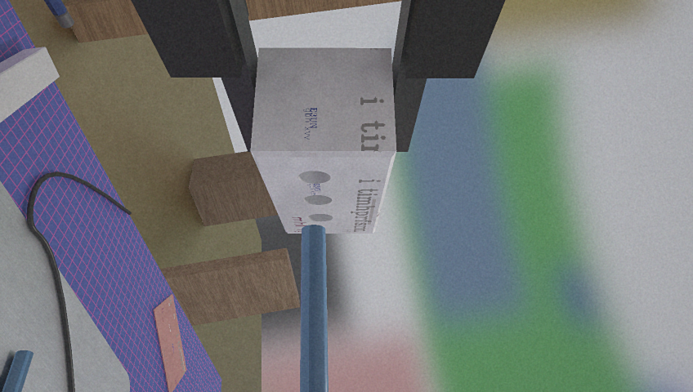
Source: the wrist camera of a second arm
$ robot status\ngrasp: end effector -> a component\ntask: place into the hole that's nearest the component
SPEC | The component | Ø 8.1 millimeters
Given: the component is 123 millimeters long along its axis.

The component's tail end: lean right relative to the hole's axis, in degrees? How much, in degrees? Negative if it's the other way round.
1
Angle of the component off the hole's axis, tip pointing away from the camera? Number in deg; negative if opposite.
8
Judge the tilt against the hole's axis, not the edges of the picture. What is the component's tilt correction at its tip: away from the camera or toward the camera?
The tip needs 8° toward the camera.
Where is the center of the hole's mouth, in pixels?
(317, 200)
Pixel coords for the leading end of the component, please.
(313, 229)
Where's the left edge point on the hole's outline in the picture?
(303, 199)
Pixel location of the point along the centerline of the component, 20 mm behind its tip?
(313, 287)
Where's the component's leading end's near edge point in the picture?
(313, 224)
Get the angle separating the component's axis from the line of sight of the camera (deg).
66
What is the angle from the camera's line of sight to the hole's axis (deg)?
70
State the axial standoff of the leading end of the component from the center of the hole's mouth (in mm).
11.0
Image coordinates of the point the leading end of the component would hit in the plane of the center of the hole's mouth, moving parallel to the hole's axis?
(314, 198)
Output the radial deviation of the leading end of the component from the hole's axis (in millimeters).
1.7
